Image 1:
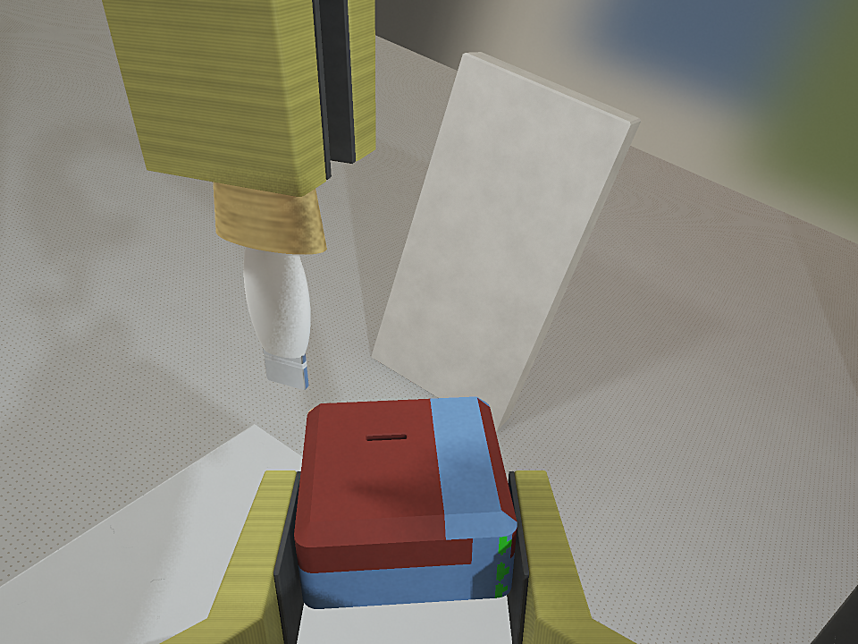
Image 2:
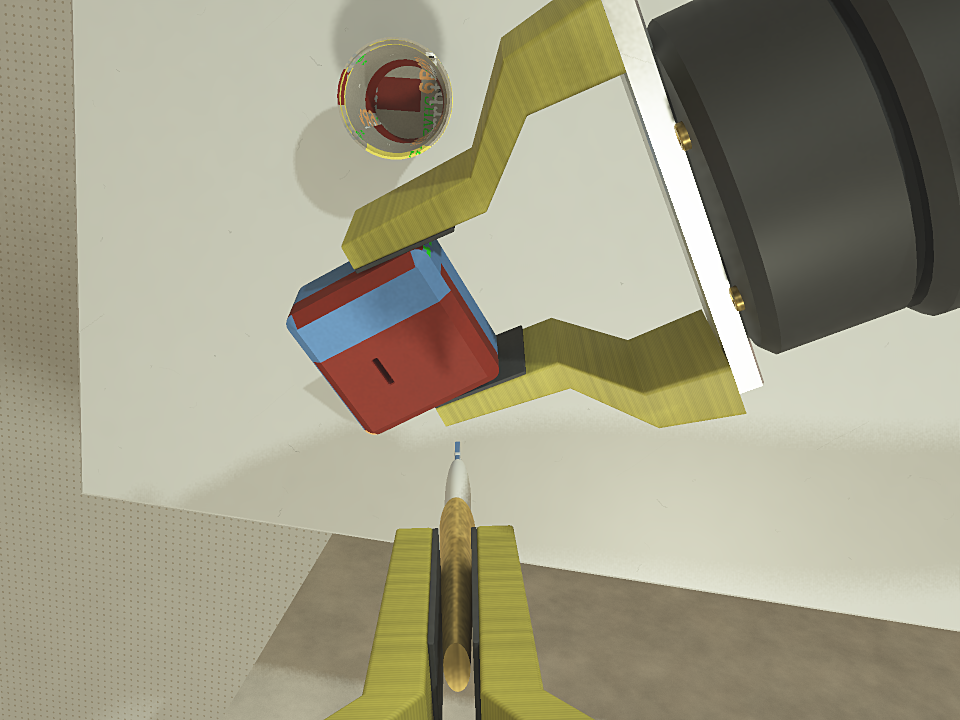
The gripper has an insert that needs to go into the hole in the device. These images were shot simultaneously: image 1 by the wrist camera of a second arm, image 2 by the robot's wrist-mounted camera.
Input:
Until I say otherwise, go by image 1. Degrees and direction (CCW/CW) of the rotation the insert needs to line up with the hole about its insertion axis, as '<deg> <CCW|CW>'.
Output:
28 CCW
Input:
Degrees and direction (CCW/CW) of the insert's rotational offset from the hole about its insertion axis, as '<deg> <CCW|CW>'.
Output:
28 CW
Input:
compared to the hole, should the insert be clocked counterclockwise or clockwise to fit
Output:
counterclockwise
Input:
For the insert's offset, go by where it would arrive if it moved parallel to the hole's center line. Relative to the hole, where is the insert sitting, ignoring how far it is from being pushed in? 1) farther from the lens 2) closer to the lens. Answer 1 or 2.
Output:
2
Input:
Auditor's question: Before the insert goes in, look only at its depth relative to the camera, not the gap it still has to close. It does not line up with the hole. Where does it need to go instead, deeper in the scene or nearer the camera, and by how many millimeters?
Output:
Deeper in the scene, 8.8 mm
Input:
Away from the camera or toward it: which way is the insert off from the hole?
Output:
toward
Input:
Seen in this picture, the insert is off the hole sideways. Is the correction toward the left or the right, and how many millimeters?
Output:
Toward the right, 14.0 mm
